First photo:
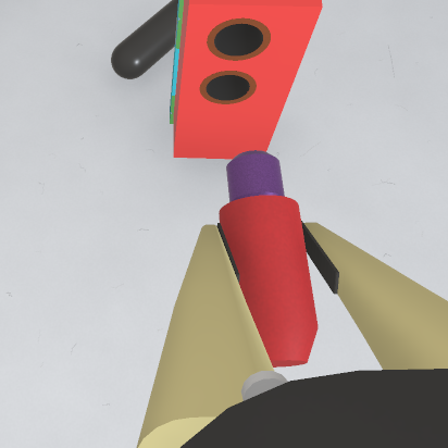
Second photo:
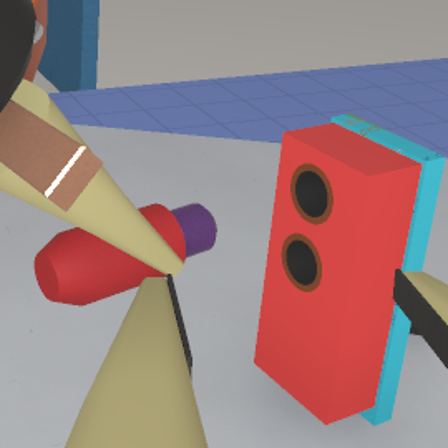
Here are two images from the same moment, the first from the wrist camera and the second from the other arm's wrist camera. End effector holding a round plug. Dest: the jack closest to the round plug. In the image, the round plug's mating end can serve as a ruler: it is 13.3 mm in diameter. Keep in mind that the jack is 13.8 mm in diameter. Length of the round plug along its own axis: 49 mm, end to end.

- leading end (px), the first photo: [251, 158]
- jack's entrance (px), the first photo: [238, 40]
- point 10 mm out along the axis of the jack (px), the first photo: [240, 68]
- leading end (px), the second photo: [206, 224]
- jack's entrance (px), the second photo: [311, 194]
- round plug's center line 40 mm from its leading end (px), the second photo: [78, 266]
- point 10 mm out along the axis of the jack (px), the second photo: [284, 200]
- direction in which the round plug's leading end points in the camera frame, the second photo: [0.85, -0.23, 0.46]
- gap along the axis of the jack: 38 mm
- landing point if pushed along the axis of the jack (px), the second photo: [314, 199]
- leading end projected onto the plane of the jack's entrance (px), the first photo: [243, 42]

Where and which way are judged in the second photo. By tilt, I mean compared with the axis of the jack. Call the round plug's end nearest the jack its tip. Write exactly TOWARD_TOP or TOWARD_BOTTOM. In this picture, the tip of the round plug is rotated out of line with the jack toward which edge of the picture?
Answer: TOWARD_TOP

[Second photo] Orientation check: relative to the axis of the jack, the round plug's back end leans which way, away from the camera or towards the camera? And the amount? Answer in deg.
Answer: towards, 1°

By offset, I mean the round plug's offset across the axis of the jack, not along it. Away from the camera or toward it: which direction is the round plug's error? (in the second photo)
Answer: Toward the camera.

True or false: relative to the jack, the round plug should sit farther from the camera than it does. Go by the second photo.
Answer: True
